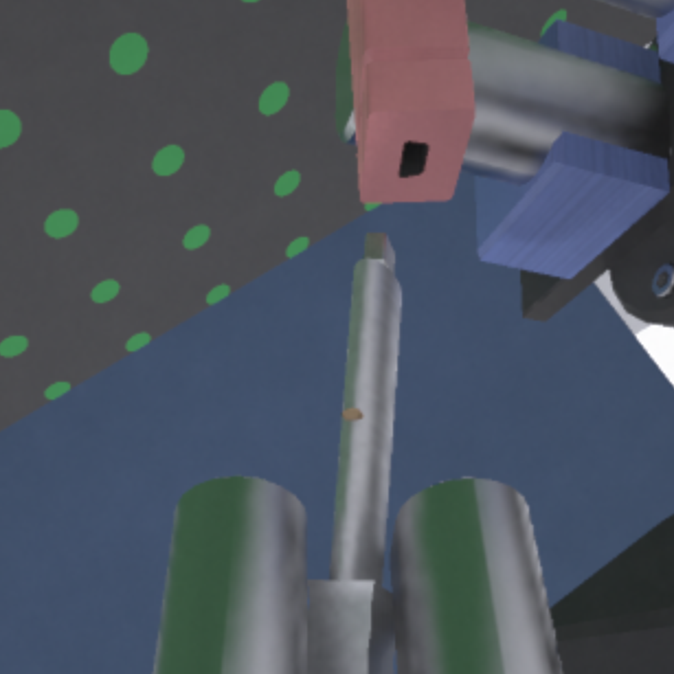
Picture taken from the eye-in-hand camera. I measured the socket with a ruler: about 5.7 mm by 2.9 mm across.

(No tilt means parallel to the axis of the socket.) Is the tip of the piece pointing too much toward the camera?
No
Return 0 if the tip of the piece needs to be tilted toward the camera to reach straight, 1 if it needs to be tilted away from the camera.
0
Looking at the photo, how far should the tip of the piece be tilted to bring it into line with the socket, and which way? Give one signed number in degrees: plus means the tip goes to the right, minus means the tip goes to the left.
-7°
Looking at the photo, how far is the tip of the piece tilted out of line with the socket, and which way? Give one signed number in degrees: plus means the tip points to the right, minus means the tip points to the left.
7°
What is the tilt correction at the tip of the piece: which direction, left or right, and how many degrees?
Left, 7°
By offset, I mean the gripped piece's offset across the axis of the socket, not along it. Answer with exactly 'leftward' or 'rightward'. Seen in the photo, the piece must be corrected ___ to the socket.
rightward
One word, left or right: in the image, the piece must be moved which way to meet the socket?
right
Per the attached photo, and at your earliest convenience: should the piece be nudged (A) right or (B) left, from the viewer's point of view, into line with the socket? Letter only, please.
A
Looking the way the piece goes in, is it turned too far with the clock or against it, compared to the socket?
Against it
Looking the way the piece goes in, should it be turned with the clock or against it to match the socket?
With it
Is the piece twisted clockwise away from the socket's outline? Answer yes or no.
No
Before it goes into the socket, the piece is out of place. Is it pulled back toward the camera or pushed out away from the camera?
Pushed out
